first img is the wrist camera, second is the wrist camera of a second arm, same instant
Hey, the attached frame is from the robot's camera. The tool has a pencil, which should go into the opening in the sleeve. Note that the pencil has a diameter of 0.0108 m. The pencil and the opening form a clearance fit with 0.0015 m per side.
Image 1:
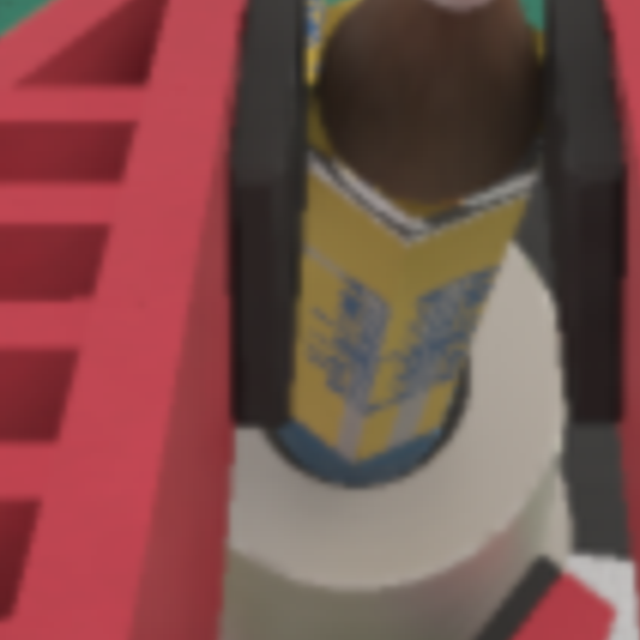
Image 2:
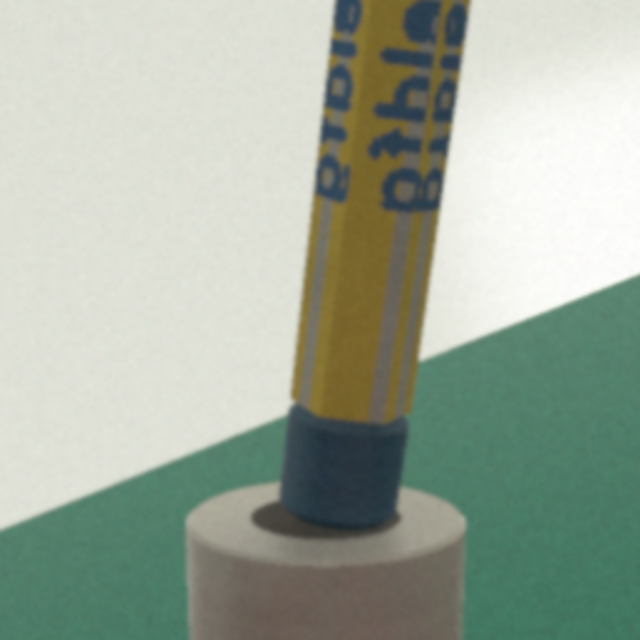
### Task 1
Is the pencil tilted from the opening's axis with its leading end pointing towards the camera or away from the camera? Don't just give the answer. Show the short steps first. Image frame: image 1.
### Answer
If it were straight, the pencil would be seen about 16° from end-on
It's seen about 9° from end-on
Its rear end leans 16 - 9 = 7° towards the camera, so its leading end points away from the camera
Final answer: Away
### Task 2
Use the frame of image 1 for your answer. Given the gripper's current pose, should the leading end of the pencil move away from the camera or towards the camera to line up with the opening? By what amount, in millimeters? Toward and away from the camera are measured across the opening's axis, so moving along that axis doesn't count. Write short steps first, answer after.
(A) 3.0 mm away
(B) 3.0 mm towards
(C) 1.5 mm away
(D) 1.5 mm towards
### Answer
Image 1: leading end at [359, 397], opening at [359, 374]
Image 2: leading end at [336, 513], opening at [325, 516]
Let g be the gap along the axis, d the offset away from image 1's camera, and s the offset to the right in image 1
s ≈ -0.1 mm
In image 1 it looks -1.3 mm out along the axis: 0.27 g + 0.96 d = -1.3
In image 2 it looks 0.3 mm out along the axis: 0.96 g + 0.22 d + 0.2 s = 0.3
Solving: g = 0.7 mm, d = -1.5 mm
Final answer: C
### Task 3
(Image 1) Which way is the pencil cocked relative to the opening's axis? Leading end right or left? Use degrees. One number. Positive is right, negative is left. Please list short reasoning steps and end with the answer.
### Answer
Leading end at [359, 397]
50 mm back along its center line: [397, 229]
If it were straight, that would be at [337, 110]
The difference has a component of 51.0 px right
At about 20.9 px/mm, that's 51.0 / 20.9 = 2.4 mm
Its rear end leans asin(2.4 / 50) = 3° that way, so its leading end points left
Final answer: -3
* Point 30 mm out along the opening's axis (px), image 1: [347, 217]
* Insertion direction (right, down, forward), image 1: [0.00, 0.50, 0.87]
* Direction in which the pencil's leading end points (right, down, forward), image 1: [-0.06, 0.40, 0.92]
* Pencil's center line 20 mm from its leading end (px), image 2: [364, 294]
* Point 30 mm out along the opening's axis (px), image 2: [326, 179]
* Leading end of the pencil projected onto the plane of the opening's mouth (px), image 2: [336, 520]
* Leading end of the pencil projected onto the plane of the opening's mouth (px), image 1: [359, 400]
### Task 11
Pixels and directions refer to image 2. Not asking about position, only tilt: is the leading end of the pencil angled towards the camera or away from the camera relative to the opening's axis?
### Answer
Away
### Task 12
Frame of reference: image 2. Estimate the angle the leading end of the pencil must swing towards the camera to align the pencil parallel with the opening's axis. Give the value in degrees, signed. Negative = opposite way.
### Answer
+3
